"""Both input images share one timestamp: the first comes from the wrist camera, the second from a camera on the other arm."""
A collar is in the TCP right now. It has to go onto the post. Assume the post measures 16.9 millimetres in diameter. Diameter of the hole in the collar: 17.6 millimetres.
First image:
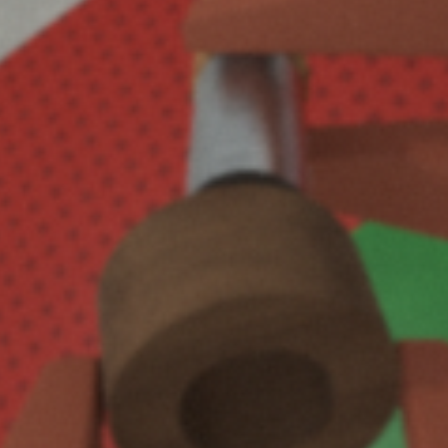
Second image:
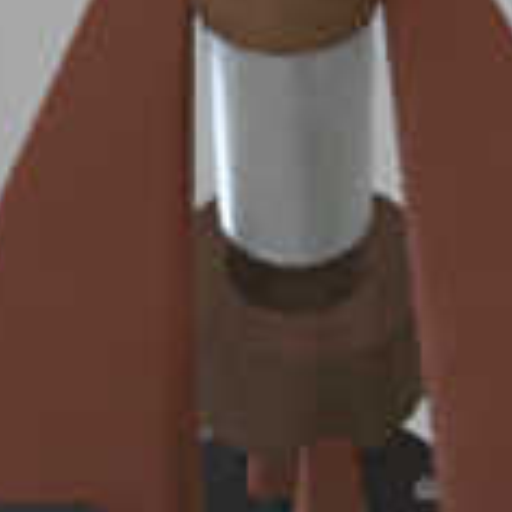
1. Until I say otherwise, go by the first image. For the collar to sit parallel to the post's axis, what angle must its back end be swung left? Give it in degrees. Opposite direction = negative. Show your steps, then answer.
Leading end at (231, 294)
10 mm back along its center line: (244, 351)
If it were straight, that would be at (229, 353)
The difference has a component of 14.6 px right
At about 8.73 px/mm, that's 14.6 / 8.73 = 1.7 mm
Its back end leans asin(1.7 / 10) = 10° that way, so its leading end points left
=> +10
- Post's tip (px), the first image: (247, 222)
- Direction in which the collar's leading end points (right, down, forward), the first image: [-0.25, -0.62, 0.75]
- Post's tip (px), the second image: (295, 203)
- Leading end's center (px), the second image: (298, 261)
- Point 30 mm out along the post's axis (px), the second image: (302, 345)
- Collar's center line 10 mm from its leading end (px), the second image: (301, 317)
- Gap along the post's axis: 13.9 mm
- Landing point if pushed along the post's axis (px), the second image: (294, 190)
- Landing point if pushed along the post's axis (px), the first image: (233, 223)
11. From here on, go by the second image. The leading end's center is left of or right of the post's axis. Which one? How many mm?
0.0 mm
